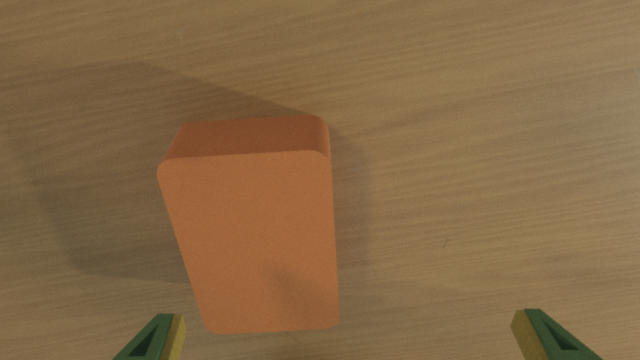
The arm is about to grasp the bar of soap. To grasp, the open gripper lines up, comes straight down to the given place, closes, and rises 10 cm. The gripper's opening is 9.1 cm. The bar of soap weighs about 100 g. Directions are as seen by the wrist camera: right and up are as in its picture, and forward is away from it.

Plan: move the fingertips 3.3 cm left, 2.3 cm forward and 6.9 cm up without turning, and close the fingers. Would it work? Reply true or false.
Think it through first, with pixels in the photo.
Open fingertips: (104, 88) and (381, 87)
Their height above the table: 0.9 cm
Way in: clear.
Between the pads: nothing. They close 1.0 cm to the side of it.
Answer: false

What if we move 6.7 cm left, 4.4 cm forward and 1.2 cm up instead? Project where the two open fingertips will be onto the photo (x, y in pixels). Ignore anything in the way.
(42, 253) and (284, 250)

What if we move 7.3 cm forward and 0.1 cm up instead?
(236, 267) and (440, 264)
